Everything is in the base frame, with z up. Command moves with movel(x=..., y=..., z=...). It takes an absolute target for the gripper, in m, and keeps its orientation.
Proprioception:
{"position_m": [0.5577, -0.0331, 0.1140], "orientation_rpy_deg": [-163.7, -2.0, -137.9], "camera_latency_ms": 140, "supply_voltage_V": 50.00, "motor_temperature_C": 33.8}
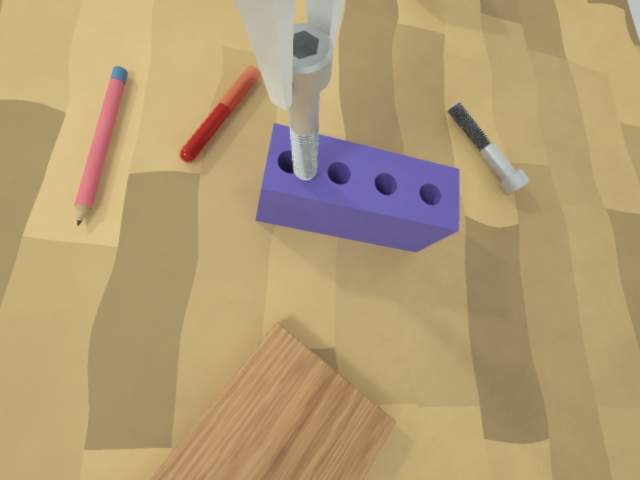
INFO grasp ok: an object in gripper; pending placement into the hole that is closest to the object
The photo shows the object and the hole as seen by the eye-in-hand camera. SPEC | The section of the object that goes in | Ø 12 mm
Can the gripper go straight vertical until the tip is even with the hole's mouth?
movel(x=0.5577, y=-0.0331, z=0.1107)

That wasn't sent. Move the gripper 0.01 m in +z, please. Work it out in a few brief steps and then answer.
Now at [0.5577, -0.0331, 0.1140]
Move by [0.0000, 0.0000, 0.0100]
x: 0.5577 + 0.0000 = 0.5577
y: -0.0331 + 0.0000 = -0.0331
z: 0.1140 + 0.0100 = 0.1240
Answer: movel(x=0.5577, y=-0.0331, z=0.1240)
